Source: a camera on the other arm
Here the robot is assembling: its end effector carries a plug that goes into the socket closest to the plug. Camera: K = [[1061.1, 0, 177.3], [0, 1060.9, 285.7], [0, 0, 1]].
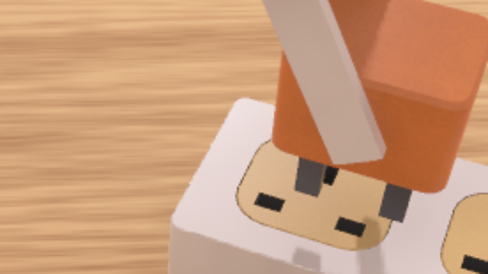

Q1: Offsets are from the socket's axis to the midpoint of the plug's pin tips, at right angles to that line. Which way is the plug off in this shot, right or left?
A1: It's off to the right.

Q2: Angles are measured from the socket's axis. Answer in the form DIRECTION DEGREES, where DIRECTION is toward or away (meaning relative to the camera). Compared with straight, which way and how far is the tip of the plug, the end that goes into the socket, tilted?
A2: away 4

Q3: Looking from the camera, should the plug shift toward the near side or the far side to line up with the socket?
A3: Far side

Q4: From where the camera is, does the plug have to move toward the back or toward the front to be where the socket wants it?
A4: back

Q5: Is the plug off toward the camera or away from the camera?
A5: toward the camera
